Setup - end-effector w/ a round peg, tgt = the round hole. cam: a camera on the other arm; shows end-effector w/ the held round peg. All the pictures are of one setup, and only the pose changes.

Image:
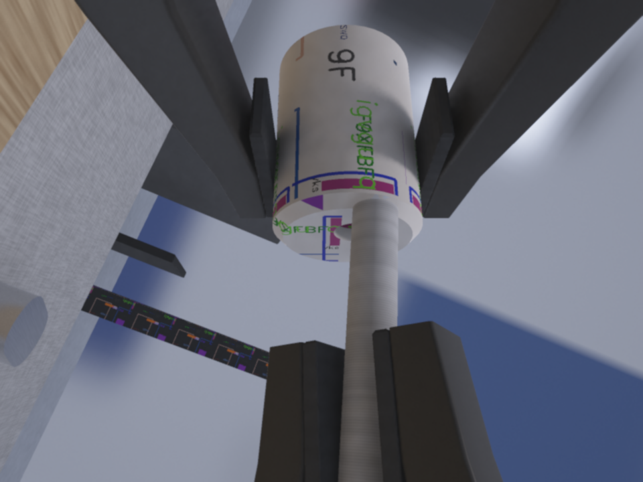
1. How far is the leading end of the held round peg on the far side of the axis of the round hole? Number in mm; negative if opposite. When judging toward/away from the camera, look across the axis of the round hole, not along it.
-9
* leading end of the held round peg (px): x=375, y=210
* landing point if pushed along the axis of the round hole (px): x=375, y=207

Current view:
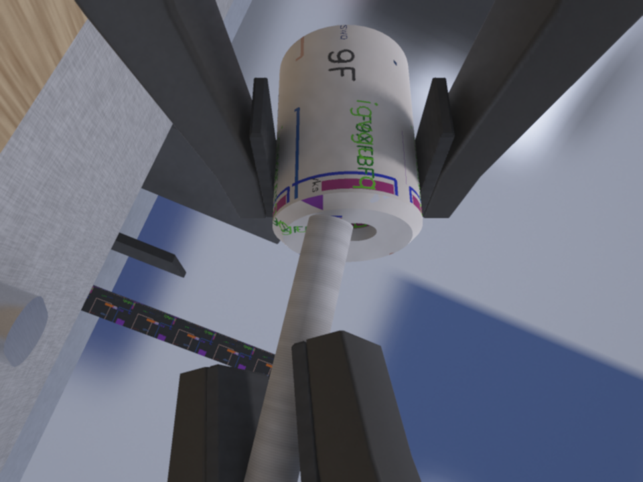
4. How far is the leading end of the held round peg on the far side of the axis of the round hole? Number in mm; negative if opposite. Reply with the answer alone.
-9
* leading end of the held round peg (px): x=330, y=223
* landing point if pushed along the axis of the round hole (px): x=330, y=211

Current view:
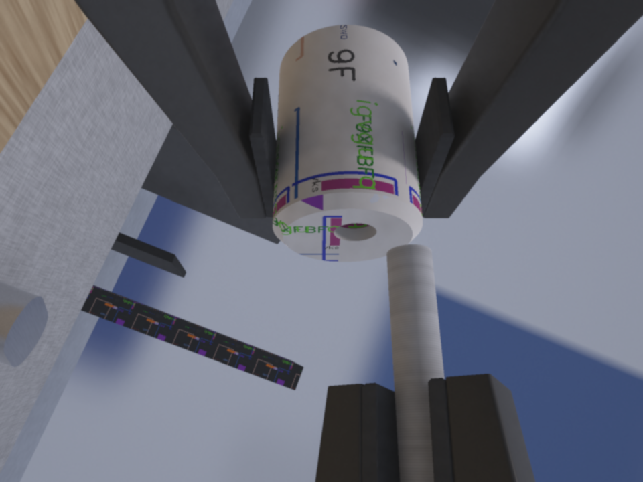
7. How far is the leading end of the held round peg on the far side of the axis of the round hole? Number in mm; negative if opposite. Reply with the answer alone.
-4
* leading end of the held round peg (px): x=408, y=253
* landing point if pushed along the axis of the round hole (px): x=406, y=219

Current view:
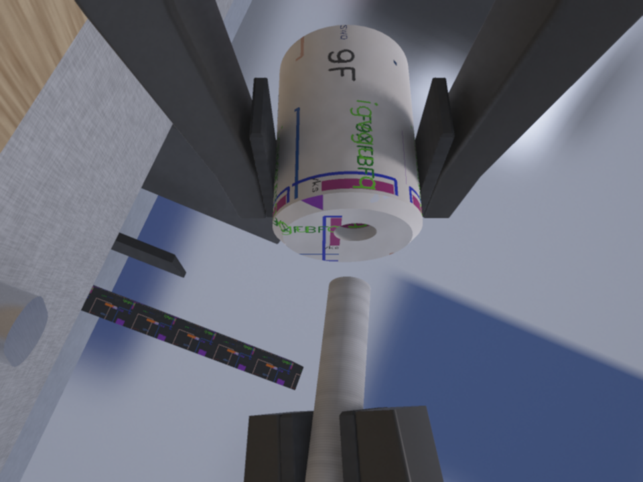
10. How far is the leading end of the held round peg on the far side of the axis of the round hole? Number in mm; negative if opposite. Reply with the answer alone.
+2
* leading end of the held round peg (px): x=349, y=287
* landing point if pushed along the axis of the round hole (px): x=348, y=236

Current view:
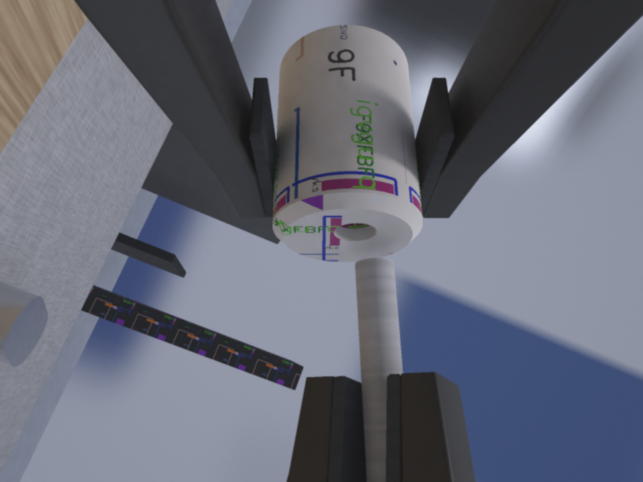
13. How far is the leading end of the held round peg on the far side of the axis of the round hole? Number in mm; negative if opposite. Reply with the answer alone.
+7
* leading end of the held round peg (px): x=374, y=263
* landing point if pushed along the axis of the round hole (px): x=373, y=246

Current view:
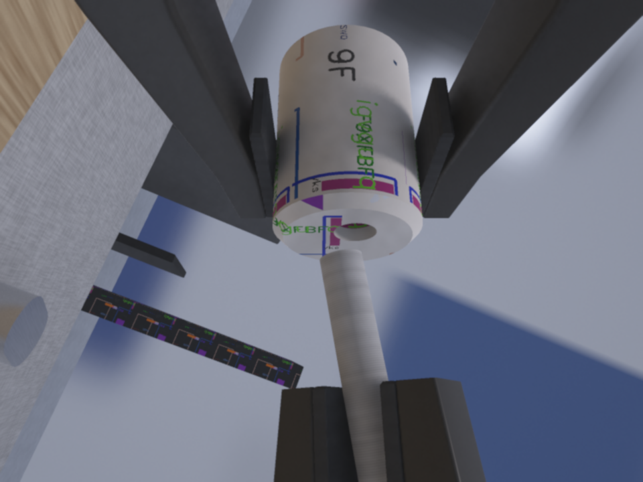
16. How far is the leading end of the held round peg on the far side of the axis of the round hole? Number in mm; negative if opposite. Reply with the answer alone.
-2
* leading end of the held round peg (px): x=340, y=256
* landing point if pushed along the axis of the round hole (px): x=340, y=228

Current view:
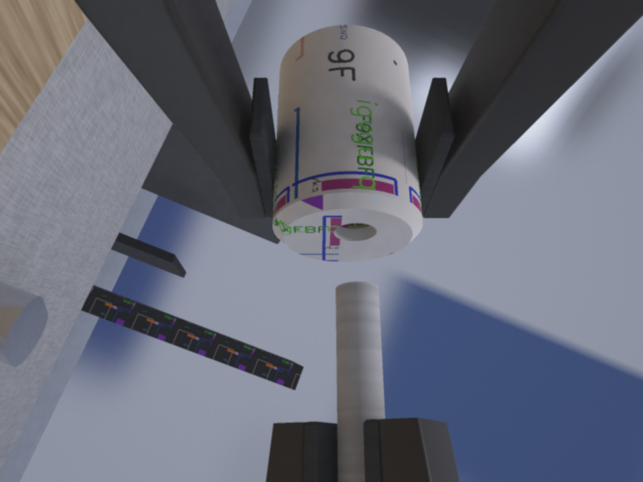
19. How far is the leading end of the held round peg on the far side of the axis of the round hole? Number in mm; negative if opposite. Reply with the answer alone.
0
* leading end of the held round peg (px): x=357, y=288
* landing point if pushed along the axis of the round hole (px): x=355, y=232
